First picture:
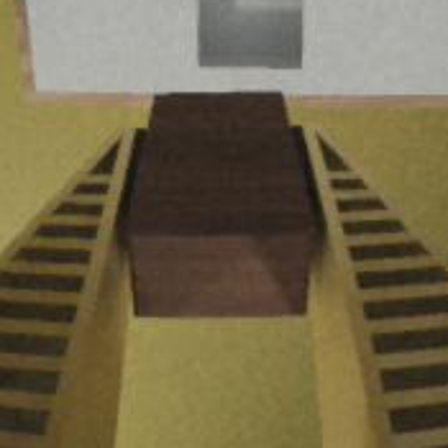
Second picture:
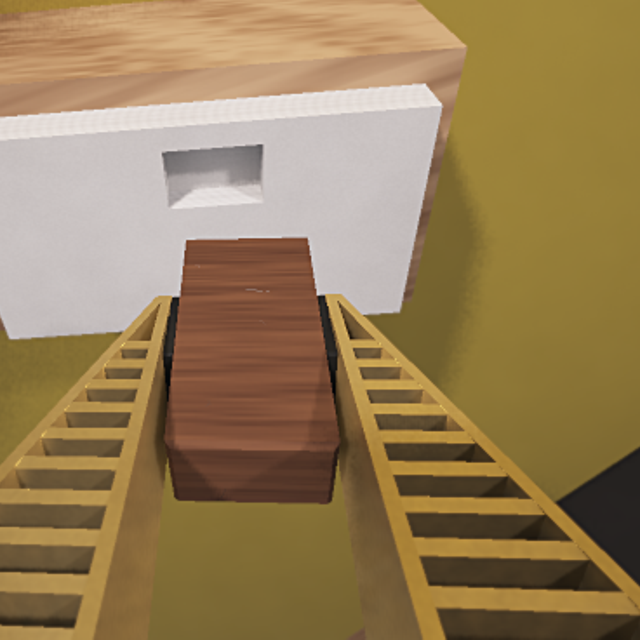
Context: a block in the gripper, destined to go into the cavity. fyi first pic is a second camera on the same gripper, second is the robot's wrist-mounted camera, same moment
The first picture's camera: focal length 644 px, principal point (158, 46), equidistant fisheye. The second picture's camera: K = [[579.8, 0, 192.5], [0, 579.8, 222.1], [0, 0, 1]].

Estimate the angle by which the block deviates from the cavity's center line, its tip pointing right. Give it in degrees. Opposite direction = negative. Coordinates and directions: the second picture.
5
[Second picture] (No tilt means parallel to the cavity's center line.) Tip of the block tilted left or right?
Right
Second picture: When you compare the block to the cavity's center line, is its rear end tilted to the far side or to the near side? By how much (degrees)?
Near side, 1 degree
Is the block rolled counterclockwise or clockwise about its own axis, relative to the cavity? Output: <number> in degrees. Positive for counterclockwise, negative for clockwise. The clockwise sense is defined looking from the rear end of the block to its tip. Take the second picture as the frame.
0
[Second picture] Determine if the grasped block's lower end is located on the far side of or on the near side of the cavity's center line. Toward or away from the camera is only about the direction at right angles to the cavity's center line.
Near side
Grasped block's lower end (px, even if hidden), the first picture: (218, 127)
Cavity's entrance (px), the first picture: (249, 33)
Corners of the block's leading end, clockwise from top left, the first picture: (159, 95), (277, 92), (275, 158), (163, 160)
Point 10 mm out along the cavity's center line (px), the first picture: (248, 46)
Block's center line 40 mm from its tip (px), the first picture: (220, 265)
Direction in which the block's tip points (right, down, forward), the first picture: [0.08, -0.32, 0.94]
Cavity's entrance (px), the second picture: (214, 177)
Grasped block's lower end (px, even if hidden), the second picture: (246, 265)
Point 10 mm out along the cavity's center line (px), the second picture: (216, 200)
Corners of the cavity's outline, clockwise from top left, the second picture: (161, 152), (263, 144), (263, 202), (168, 209)
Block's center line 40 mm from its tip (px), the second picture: (251, 458)
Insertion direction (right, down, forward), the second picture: [-0.03, -0.61, 0.79]
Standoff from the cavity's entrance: 40 mm
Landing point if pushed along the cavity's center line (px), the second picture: (230, 157)
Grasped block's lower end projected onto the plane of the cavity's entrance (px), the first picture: (231, 56)
